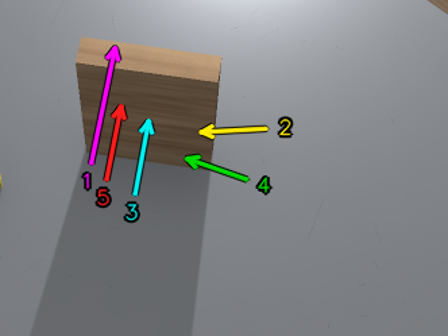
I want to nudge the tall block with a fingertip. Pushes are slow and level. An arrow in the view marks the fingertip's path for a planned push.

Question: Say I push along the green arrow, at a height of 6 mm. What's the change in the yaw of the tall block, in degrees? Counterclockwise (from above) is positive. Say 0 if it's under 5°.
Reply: 0

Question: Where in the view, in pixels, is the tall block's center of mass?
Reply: (149, 107)

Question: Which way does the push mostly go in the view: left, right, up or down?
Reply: left
